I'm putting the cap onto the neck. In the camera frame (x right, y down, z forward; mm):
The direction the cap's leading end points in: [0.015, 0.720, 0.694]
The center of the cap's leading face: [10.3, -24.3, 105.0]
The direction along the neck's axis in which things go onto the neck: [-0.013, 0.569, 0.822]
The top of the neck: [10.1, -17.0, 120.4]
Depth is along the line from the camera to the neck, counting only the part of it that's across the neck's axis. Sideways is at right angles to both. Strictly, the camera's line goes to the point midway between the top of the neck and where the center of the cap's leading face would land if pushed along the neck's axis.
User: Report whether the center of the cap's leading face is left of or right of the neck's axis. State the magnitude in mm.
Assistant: Right, 0.4 mm
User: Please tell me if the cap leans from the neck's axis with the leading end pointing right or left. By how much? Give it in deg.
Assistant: Right, 3°
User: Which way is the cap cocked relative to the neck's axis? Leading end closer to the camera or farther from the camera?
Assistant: Closer
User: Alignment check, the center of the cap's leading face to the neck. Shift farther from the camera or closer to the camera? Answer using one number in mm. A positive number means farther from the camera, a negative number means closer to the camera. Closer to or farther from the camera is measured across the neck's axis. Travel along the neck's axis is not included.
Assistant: 2.7
